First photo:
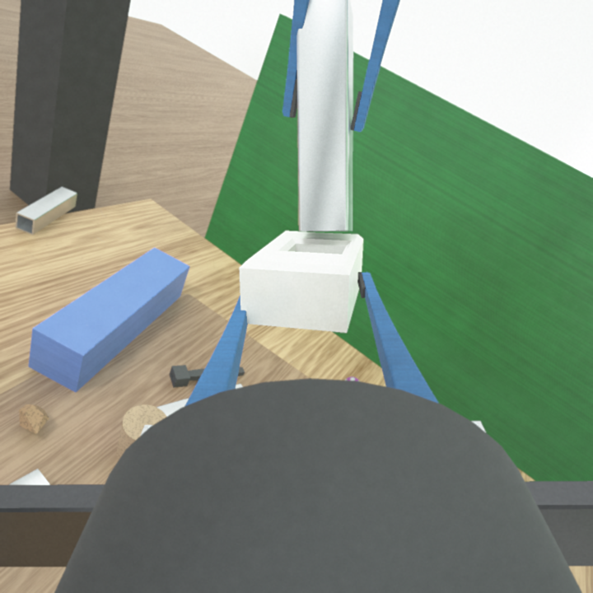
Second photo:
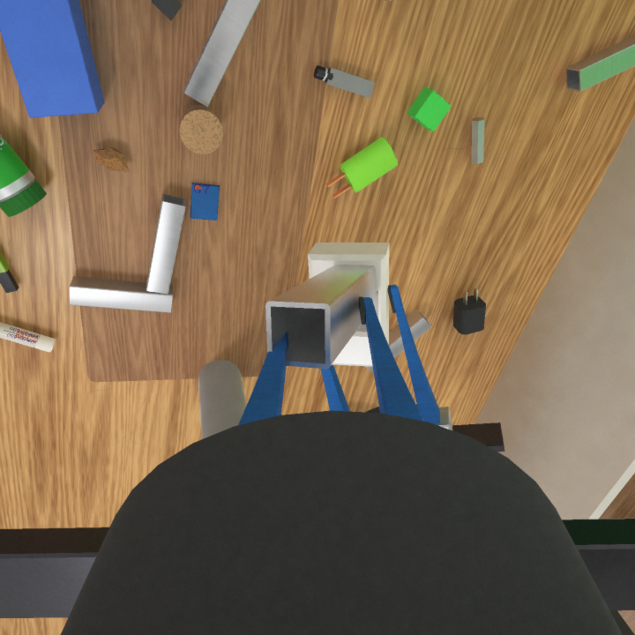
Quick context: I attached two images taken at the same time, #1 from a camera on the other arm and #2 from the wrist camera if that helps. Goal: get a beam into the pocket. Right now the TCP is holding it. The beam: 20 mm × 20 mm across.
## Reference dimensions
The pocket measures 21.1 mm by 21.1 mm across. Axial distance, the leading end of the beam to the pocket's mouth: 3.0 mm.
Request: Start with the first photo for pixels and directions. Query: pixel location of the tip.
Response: [326, 230]
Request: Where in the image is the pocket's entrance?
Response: [316, 245]
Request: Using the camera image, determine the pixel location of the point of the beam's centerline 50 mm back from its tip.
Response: [326, 105]
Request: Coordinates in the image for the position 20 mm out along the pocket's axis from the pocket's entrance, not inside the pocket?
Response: [317, 193]
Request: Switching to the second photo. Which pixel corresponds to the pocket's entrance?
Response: [352, 313]
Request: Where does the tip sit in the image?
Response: [354, 286]
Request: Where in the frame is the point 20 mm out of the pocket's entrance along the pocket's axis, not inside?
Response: [346, 331]
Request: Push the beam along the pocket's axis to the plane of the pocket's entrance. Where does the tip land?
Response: [354, 283]
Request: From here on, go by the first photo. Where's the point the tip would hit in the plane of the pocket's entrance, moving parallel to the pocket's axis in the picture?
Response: [326, 238]
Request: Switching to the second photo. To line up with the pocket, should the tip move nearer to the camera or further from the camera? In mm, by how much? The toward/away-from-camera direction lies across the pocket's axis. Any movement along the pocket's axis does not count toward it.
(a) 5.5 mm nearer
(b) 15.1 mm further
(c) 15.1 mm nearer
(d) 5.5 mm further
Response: b
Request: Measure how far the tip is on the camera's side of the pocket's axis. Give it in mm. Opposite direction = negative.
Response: 15.1
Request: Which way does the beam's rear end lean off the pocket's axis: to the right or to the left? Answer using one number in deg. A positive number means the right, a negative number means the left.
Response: -7
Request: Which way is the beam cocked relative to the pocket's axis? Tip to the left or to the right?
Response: right
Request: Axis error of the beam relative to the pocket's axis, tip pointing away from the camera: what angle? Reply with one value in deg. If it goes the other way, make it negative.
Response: 9
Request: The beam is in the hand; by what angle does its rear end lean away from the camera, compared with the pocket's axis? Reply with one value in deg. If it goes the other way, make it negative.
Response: -9
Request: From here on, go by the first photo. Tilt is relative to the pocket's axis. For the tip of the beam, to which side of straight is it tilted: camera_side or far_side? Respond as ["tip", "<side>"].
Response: ["tip", "camera_side"]
